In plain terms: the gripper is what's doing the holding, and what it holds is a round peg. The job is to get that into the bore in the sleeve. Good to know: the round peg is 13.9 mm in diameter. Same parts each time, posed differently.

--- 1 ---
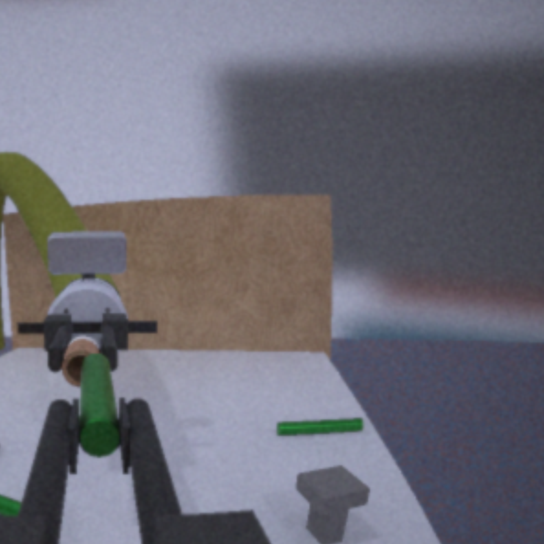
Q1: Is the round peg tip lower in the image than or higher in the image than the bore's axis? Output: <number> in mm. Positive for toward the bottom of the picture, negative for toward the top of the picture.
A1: -3
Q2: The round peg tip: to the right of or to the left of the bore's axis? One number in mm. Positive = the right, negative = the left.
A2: 8
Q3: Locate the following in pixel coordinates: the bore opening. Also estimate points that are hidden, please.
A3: [80, 369]
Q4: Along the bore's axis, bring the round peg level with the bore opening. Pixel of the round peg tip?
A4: [95, 363]

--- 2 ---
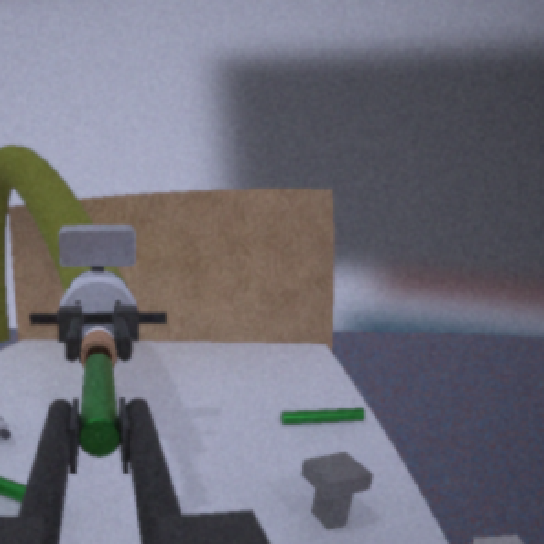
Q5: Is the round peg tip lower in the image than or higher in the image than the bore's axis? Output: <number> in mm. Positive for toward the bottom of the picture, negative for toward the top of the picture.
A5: 0
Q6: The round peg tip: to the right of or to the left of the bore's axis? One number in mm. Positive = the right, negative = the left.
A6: 0
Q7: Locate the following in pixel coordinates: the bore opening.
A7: [98, 358]
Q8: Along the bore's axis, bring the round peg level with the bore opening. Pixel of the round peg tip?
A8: [98, 358]

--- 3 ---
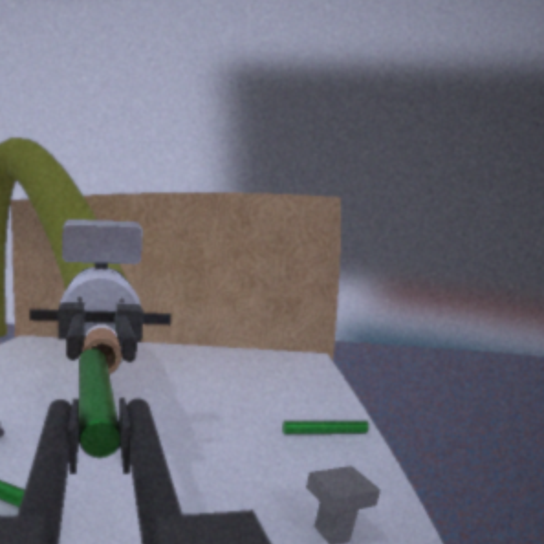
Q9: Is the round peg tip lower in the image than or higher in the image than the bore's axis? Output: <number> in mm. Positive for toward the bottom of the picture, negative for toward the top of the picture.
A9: 1
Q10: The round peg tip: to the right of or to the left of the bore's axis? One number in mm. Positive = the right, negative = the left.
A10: -5
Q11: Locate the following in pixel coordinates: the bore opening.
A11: [102, 357]
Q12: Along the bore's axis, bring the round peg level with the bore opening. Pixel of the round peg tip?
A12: [92, 360]

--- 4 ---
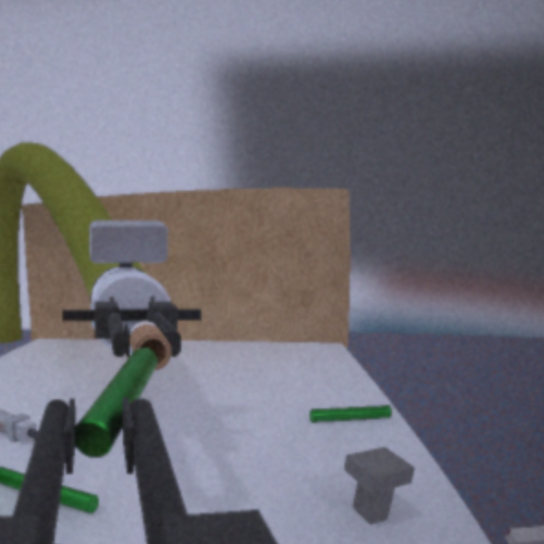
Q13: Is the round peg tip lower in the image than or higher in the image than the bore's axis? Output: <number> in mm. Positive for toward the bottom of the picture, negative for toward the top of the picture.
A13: 1
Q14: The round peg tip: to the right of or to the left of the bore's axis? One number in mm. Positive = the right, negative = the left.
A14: -6
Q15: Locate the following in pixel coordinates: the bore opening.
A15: [152, 352]
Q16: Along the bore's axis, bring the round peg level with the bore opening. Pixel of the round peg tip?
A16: [141, 354]

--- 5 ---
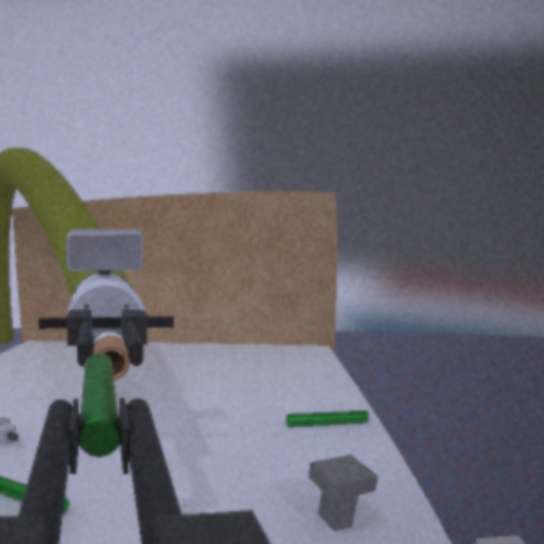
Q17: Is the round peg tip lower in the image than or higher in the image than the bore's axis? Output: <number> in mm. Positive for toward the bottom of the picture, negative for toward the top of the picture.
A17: -4
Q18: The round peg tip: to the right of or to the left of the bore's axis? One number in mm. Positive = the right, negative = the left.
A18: -7
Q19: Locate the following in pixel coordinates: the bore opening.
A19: [111, 363]
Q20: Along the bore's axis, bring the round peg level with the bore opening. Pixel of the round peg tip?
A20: [98, 357]

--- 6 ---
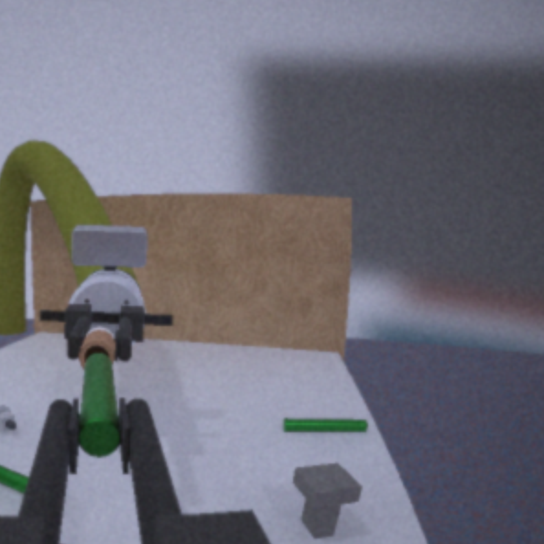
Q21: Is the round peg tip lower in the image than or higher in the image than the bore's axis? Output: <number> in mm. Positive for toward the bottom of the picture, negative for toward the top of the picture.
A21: -3
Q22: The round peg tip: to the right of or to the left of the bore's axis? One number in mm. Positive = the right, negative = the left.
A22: 3
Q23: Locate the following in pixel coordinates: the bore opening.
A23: [96, 358]
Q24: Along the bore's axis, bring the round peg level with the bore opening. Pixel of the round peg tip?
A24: [101, 353]

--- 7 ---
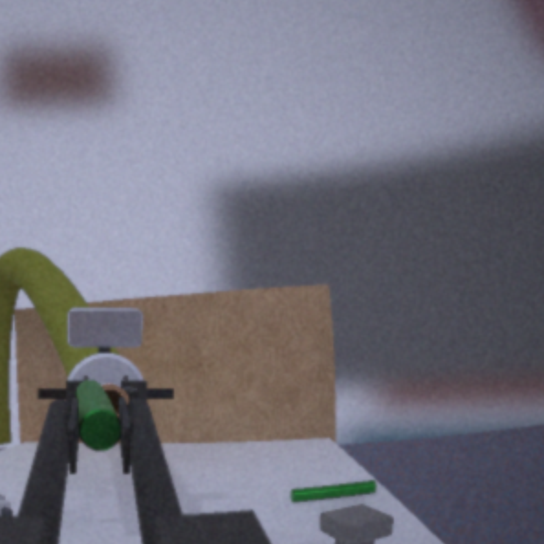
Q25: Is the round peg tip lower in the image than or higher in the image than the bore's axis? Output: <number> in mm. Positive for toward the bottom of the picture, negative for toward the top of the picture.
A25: -6
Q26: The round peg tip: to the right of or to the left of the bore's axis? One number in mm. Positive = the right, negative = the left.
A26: -11
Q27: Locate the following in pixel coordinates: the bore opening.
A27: [110, 403]
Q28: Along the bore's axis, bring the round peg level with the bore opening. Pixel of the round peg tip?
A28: [90, 392]

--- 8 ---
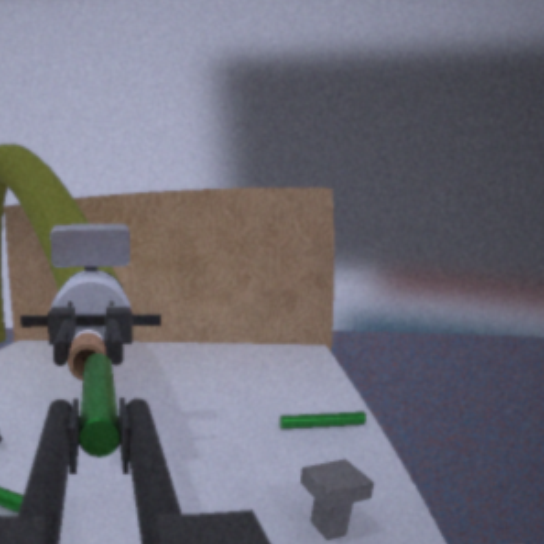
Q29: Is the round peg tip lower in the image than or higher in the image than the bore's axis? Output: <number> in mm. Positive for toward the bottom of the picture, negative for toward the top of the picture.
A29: 0
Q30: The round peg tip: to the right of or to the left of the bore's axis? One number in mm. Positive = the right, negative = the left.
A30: 6
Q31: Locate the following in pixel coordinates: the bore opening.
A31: [87, 363]
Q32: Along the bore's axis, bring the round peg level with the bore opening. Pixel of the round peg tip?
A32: [98, 363]
